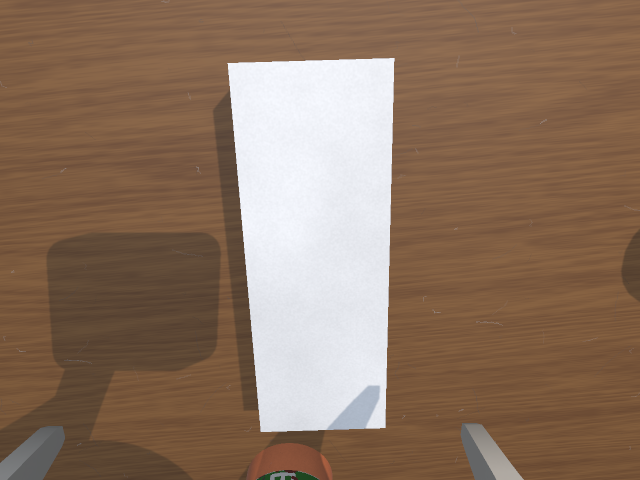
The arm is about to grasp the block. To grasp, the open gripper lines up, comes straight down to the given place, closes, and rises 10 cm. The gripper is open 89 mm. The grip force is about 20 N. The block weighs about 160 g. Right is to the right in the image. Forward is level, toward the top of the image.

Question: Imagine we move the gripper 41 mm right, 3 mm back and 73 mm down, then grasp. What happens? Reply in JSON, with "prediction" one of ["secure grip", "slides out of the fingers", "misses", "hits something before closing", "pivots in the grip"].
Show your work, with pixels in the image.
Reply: Open fingertips: (276, 298) and (505, 297)
Their height above the table: 6 mm
Way in: a finger hits the block at (269, 340).
Answer: {"prediction": "hits something before closing"}
